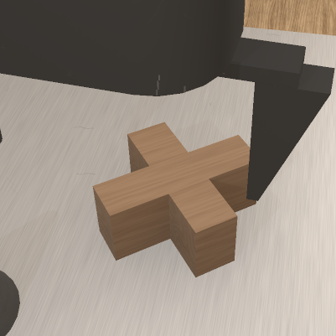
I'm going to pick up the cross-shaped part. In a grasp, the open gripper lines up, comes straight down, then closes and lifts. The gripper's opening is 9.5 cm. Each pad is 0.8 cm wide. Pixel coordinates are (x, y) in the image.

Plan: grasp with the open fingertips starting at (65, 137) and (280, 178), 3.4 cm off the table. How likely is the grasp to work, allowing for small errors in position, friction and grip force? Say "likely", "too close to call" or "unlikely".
unlikely
